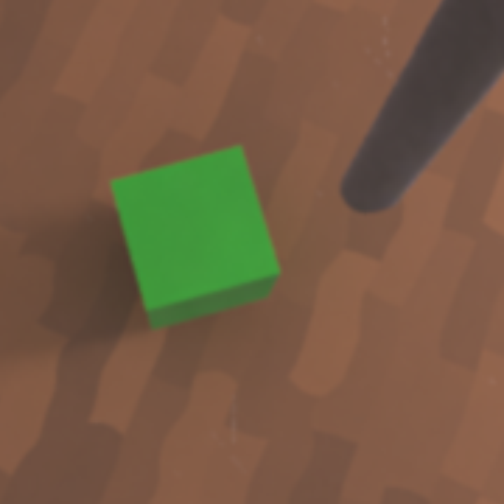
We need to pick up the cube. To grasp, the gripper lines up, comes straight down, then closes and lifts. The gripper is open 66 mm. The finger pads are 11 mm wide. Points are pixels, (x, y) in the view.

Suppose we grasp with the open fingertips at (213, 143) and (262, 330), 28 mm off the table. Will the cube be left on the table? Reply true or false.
false
